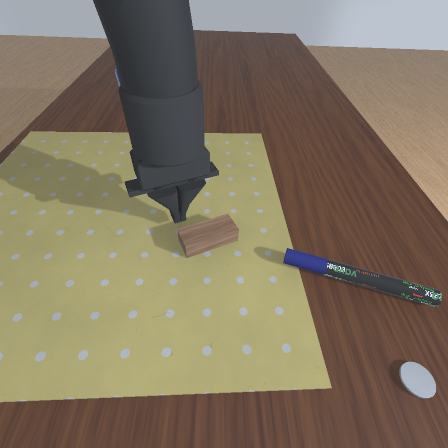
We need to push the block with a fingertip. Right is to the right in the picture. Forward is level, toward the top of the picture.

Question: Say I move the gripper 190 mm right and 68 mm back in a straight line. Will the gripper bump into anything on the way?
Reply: Yes
